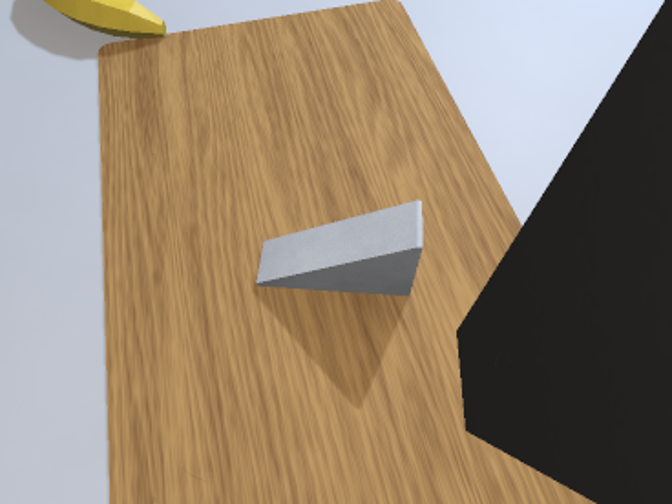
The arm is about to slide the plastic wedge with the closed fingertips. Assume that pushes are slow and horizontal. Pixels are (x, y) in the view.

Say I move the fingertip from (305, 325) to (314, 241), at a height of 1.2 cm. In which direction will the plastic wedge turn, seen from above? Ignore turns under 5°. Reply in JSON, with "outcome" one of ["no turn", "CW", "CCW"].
{"outcome": "CW"}
